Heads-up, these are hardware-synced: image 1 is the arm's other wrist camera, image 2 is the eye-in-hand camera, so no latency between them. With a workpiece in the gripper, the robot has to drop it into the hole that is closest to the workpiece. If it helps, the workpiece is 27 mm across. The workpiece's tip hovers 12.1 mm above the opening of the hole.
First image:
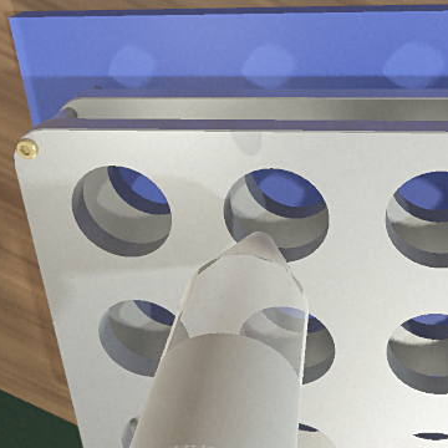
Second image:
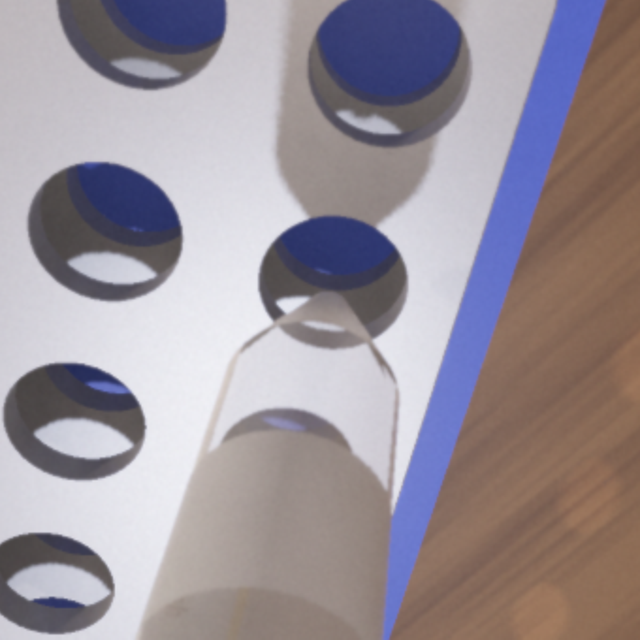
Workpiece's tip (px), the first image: [259, 243]
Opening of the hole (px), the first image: [275, 216]
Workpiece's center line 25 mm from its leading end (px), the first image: [245, 309]
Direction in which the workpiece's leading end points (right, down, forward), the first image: [0.05, -0.44, 0.90]
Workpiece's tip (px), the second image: [328, 307]
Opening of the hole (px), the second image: [333, 284]
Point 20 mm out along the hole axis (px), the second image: [327, 340]
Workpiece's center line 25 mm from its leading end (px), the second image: [310, 399]
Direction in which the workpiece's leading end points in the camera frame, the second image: [0.05, -0.44, 0.90]
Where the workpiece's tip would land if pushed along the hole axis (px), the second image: [332, 275]
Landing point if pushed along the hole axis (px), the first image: [269, 218]
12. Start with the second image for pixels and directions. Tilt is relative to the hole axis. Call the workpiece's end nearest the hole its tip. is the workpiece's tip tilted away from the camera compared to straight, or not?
no
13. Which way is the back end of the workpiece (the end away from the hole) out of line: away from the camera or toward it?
Away from the camera
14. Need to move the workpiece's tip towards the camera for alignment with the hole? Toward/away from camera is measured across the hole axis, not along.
No
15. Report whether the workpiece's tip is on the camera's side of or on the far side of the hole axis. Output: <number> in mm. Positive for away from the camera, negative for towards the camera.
-1.8
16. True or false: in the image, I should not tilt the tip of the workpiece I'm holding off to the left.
False
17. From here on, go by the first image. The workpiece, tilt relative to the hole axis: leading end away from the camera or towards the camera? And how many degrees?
0°
